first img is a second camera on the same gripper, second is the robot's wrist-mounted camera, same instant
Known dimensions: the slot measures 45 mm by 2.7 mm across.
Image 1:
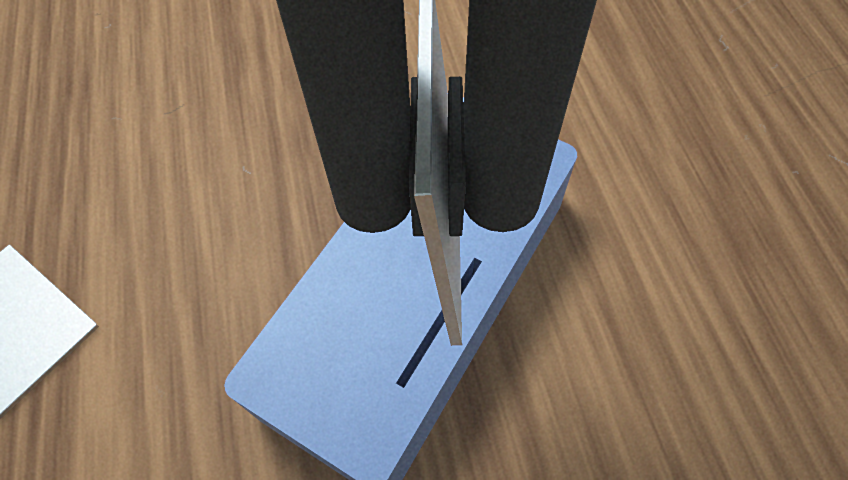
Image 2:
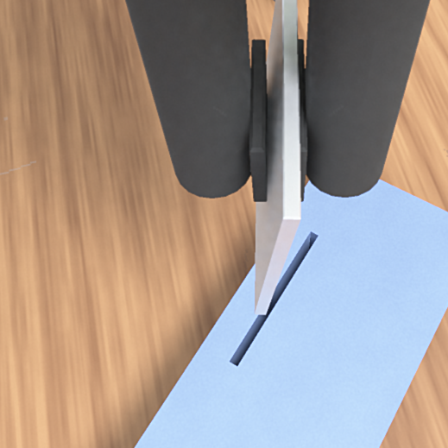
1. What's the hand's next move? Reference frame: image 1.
Swing the gripped panel's back end 7° to the right and 4° nearer to the camera, pivoting on its leading end. Roll it 31° clockwise, as seen from its back end. Move the gripped panel 3.0 mm to the left and 1.7 mm further from the camera. Then guide it straight in.
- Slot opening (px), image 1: [441, 319]
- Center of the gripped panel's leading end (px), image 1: [454, 251]
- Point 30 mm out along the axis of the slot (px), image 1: [441, 275]
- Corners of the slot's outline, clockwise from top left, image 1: [474, 257], [482, 261], [403, 388], [395, 383]
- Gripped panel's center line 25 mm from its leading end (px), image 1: [442, 181]
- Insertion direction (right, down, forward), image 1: [0.02, 0.46, 0.89]
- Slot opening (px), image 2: [276, 295]
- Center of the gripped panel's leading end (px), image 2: [261, 213]
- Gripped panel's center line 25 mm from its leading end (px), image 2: [272, 159]
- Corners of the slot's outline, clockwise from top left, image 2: [310, 231], [318, 235], [237, 366], [229, 361]
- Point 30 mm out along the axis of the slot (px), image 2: [275, 252]
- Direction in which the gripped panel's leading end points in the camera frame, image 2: [-0.09, 0.39, 0.92]
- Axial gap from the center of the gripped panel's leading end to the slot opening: 46.5 mm
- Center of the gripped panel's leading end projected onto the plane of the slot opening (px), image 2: [265, 289]
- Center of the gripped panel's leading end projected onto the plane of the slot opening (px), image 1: [451, 325]
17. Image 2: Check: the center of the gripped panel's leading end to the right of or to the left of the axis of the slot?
Left
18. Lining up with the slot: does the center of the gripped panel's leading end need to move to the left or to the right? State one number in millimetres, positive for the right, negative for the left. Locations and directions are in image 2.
2.9
